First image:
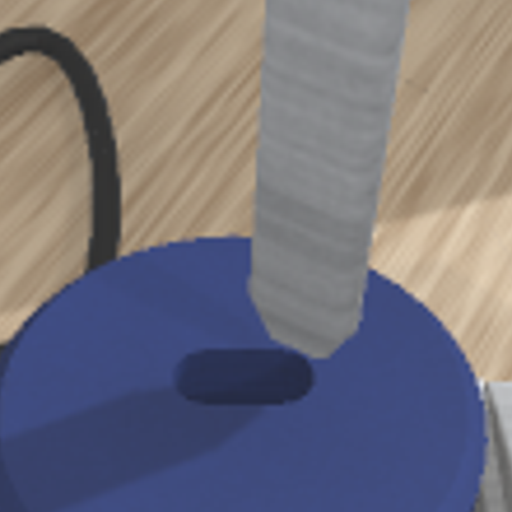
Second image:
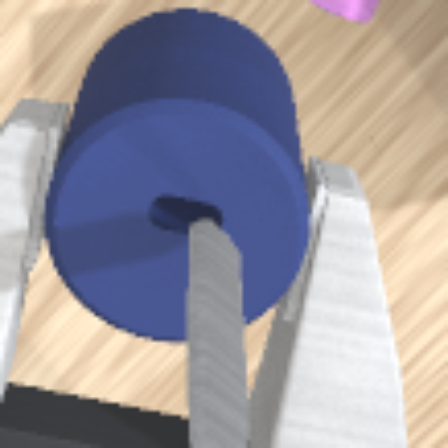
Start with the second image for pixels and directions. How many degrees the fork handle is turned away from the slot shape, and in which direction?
31° clockwise
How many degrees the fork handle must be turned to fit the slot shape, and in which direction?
31° counterclockwise
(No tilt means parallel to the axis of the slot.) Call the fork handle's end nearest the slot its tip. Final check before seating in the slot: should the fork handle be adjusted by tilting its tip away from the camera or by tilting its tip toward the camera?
It should be adjusted by tilting its tip 2° away from the camera.
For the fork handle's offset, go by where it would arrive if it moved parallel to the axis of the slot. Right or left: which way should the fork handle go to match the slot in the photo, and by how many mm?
Left, 4.4 mm
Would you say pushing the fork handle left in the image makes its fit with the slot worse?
No
